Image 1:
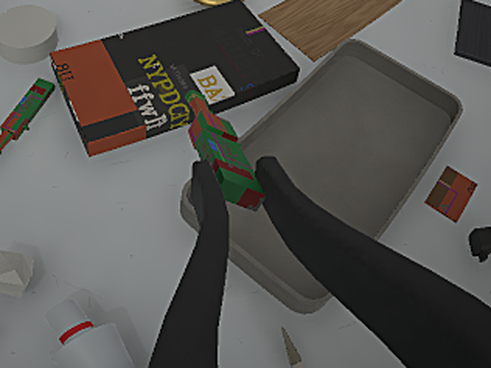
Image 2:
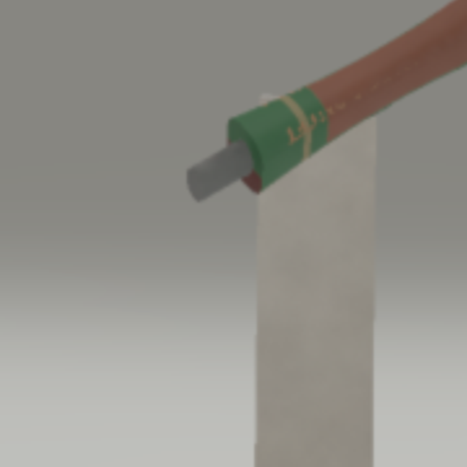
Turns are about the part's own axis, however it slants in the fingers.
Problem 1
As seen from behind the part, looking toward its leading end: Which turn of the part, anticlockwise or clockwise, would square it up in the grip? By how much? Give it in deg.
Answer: Anticlockwise, 26.8 degrees
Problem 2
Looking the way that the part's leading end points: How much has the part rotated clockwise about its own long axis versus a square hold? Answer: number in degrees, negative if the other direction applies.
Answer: +26.8
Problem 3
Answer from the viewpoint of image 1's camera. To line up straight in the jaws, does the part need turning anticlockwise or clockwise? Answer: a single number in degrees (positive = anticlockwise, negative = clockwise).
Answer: +26.8
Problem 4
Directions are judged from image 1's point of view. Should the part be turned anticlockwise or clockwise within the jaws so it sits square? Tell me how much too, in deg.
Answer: Anticlockwise, 26.8 degrees
